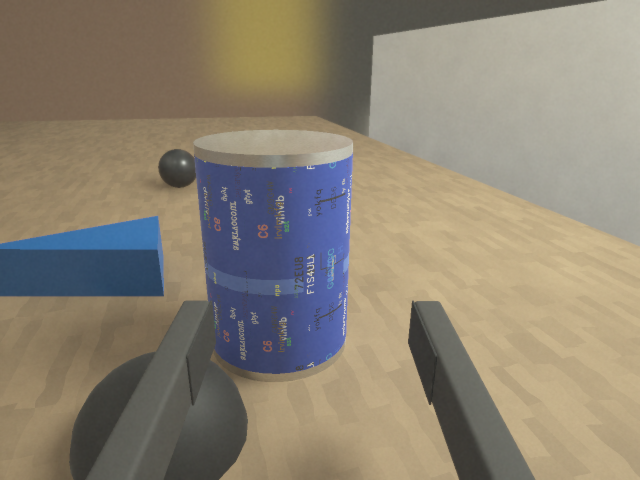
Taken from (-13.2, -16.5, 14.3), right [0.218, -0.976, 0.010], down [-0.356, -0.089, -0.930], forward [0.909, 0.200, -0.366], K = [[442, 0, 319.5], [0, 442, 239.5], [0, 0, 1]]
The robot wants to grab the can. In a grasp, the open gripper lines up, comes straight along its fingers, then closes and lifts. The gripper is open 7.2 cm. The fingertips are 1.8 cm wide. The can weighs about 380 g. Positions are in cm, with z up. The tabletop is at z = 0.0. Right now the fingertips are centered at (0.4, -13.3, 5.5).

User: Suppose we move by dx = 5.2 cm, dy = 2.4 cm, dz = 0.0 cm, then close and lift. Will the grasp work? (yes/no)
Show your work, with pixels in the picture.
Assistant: Open fingertips: (214, 259) and (362, 259)
Their height above the table: 5.5 cm
Way in: a finger hits the can at (212, 282).
Answer: no
